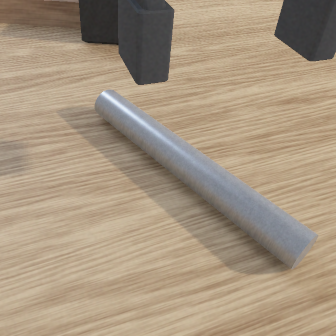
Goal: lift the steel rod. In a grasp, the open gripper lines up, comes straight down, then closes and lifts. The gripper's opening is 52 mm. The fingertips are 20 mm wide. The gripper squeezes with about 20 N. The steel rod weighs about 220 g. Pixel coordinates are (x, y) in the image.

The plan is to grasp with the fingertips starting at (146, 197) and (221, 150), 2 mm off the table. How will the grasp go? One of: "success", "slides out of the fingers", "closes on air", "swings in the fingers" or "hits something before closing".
success
